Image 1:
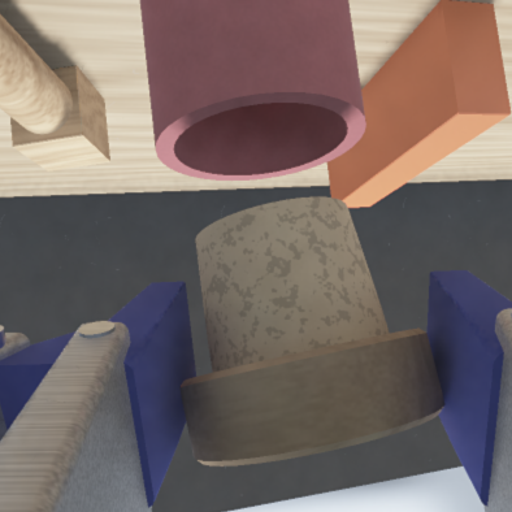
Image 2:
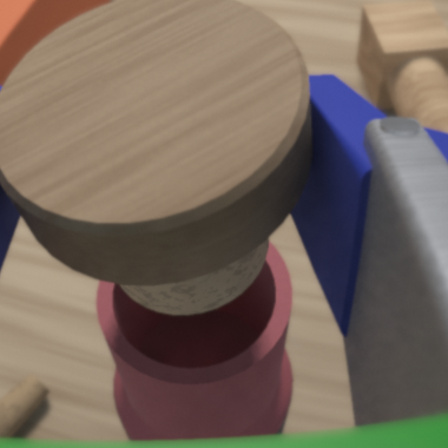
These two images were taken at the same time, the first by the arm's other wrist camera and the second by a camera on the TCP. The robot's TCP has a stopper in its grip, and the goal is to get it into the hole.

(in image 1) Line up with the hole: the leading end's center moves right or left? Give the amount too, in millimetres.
0.1 mm left
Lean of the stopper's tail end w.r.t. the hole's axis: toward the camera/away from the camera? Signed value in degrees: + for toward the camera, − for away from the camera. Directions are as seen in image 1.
1
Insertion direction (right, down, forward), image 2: [0.17, 0.69, 0.70]
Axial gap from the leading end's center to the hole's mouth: 14.8 mm
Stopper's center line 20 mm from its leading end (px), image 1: (295, 333)
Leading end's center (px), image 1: (271, 226)
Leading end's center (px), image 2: (188, 241)
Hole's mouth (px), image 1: (260, 144)
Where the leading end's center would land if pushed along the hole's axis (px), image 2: (193, 284)
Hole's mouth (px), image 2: (193, 292)
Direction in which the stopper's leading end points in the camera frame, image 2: [0.27, 0.66, 0.70]
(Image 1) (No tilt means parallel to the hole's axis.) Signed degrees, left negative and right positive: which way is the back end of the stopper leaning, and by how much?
+6°
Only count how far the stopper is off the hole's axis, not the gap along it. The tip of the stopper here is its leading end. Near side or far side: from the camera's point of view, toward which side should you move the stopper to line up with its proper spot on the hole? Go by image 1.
Near side
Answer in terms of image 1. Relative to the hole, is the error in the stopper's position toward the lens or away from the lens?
Away from the lens
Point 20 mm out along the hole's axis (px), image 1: (274, 252)
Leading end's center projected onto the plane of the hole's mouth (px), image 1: (261, 148)
